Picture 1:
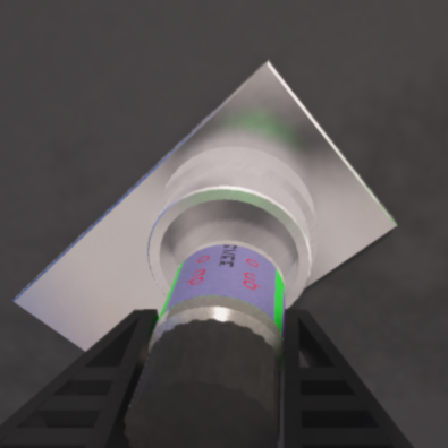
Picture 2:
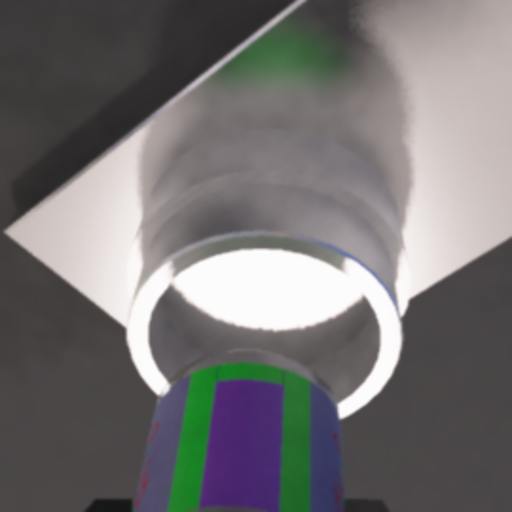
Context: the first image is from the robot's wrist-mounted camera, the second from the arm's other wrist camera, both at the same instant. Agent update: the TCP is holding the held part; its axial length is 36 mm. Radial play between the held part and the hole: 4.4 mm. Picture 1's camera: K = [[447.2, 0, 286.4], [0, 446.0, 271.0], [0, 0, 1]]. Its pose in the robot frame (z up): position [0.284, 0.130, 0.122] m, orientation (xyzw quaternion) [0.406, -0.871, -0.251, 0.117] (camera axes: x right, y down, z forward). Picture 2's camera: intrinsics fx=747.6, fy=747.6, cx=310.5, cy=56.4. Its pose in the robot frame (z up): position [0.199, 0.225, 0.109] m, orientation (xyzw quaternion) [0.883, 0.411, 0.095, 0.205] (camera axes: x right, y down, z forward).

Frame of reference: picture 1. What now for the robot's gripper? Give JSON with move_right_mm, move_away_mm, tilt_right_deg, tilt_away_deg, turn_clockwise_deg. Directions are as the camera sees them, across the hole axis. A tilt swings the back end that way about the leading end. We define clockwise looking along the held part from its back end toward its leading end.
{"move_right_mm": -1.1, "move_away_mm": 1.0, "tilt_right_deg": 0, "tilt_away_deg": 0, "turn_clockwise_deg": 0}
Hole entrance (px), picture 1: (229,264)
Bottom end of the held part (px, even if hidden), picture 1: (231,282)
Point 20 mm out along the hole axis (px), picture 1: (217,321)
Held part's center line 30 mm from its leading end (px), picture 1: (209,398)
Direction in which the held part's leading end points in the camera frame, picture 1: [0.00, -0.53, 0.85]
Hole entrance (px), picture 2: (264,342)
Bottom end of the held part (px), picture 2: (249,402)
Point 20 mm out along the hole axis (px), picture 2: (253,492)
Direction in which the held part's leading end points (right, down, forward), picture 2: [0.00, -0.44, 0.90]
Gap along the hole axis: 8 mm
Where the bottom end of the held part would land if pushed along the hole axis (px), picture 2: (254,346)
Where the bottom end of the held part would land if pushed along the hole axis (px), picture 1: (235,261)

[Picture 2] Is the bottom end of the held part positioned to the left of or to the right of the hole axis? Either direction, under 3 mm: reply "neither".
neither

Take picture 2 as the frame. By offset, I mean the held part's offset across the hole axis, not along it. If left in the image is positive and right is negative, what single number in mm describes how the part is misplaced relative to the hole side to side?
+1 mm
